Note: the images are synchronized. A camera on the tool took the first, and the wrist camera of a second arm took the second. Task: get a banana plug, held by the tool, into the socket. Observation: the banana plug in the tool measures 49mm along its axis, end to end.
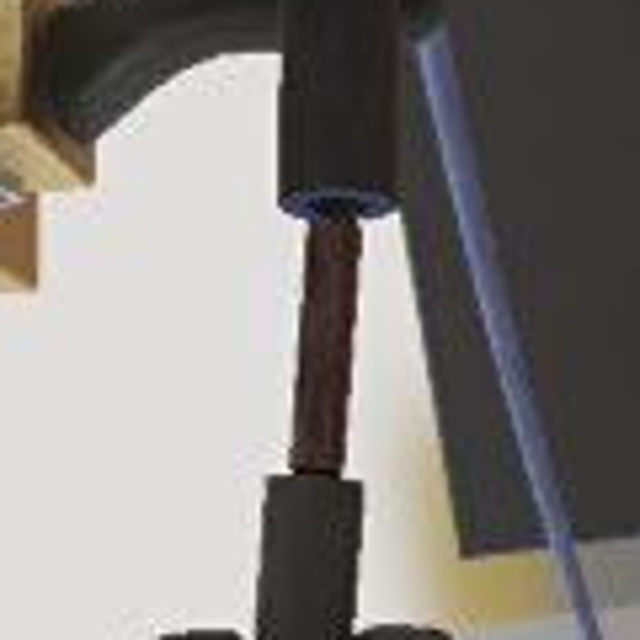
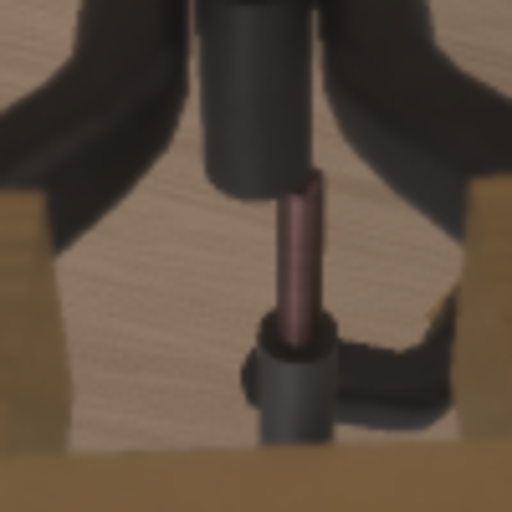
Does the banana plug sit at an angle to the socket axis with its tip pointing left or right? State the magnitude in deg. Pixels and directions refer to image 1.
right, 4°
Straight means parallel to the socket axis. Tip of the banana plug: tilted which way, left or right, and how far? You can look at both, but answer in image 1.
4° to the right
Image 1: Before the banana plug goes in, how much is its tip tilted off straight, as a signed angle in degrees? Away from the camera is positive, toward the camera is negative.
-2°
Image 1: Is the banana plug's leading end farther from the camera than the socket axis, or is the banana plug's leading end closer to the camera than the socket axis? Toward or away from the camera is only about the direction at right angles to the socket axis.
closer
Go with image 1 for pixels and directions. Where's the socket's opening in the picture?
(337, 205)
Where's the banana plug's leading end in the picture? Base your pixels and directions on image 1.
(335, 218)
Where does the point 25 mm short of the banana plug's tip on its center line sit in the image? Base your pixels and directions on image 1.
(307, 579)
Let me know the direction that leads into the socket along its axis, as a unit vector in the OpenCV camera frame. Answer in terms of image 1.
[0.01, -1.00, -0.01]
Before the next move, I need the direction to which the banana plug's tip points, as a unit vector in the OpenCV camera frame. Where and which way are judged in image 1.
[0.08, -1.00, -0.04]
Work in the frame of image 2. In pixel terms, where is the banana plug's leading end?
(301, 173)
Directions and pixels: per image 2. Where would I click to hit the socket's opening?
(258, 162)
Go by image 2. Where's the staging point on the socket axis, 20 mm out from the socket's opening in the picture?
(261, 327)
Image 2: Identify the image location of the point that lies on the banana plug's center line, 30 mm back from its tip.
(296, 424)
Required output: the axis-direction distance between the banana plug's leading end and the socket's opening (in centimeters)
0.20 cm
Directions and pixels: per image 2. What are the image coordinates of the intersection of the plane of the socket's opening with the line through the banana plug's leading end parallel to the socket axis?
(301, 156)
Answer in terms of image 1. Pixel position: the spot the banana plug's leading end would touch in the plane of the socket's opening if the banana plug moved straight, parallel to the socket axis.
(335, 190)
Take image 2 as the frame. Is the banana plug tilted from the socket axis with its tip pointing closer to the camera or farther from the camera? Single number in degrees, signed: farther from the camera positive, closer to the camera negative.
4
